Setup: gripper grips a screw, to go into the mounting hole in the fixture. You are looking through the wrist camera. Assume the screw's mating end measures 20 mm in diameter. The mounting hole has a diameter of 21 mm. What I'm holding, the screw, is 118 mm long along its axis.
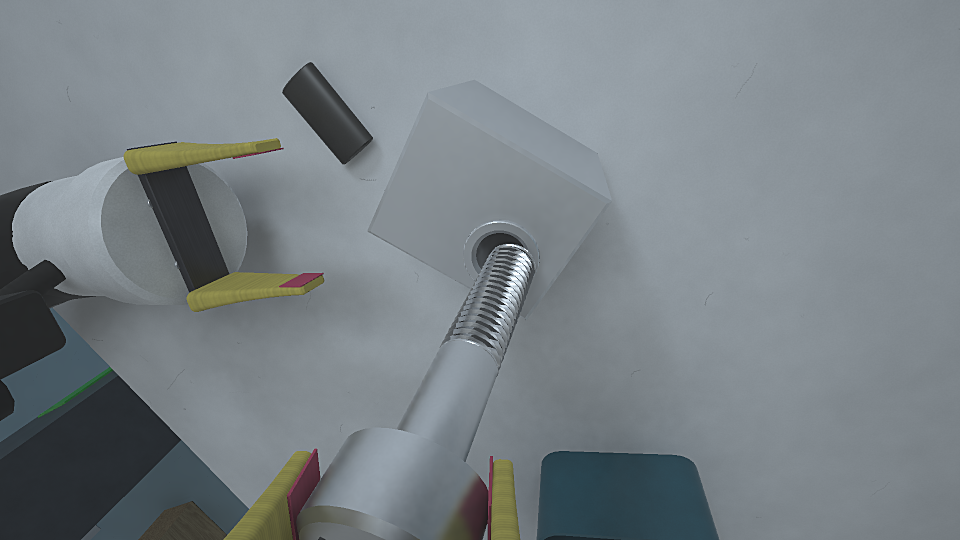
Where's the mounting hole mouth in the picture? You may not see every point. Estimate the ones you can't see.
(500, 258)
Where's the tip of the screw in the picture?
(512, 263)
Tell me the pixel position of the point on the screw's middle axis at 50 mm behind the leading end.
(475, 346)
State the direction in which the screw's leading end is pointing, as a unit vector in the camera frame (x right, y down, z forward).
[0.29, -0.55, 0.78]
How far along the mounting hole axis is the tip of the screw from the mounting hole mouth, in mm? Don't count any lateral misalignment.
1.9 mm
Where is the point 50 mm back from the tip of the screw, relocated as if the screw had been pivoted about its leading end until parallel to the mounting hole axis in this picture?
(494, 329)
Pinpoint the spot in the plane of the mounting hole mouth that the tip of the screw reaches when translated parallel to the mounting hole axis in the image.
(512, 261)
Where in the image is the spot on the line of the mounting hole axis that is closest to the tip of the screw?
(499, 260)
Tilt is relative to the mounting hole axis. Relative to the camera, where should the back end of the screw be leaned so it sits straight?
Toward the camera
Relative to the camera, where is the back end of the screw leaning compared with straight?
Away from the camera
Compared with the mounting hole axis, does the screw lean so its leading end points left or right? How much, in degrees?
Right, 5°
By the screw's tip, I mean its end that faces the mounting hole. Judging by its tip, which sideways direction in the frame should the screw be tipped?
Left
